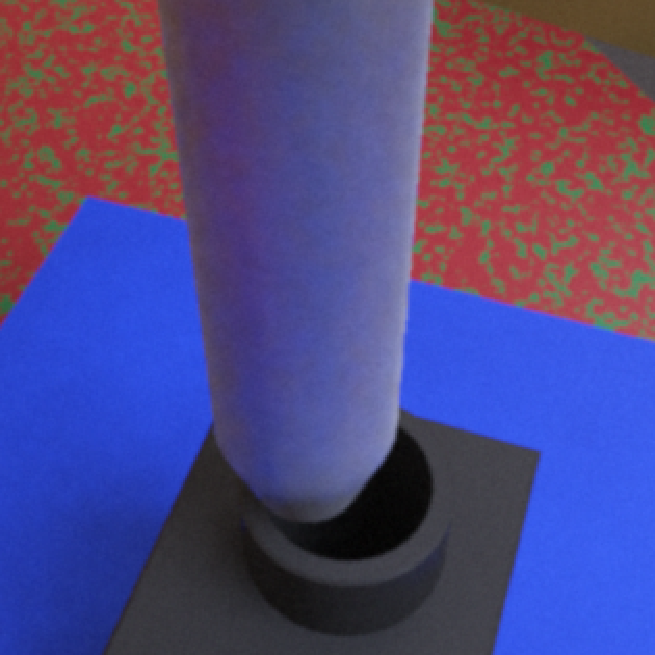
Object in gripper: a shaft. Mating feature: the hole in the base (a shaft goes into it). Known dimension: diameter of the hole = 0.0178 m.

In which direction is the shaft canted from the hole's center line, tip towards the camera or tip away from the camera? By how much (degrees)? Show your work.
If it were straight, the shaft would be seen about 30° from end-on
It's seen about 31° from end-on
Its upper end leans 31 - 30 = 1° away from the camera, so its tip points towards the camera
=> 1° towards

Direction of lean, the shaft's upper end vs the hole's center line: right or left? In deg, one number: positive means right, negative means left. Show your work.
Tip at (306, 473)
50 mm back along its center line: (297, 87)
If it were straight, that would be at (303, 97)
The difference has a component of 6.4 px left
At about 14.62 px/mm, that's 6.4 / 14.62 = 0.4 mm
Its upper end leans asin(0.4 / 50) = 0° that way
=> 0

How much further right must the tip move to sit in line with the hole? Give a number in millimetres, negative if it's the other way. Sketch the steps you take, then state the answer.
Tip at (306, 473), hole at (346, 481)
Gap along the axis ≈ 1.7 mm
Pushed straight in, it lands at (306, 482)
Its miss has a component of 40.0 px left
Scale that way ≈ 9.69 px/mm
Offset = 40.0 / 9.69 = 4.1 mm
=> +4.1

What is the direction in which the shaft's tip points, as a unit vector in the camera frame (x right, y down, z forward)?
[0.01, 0.68, 0.73]

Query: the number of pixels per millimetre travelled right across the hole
9.7

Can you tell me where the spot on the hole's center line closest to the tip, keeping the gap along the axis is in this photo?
(347, 472)
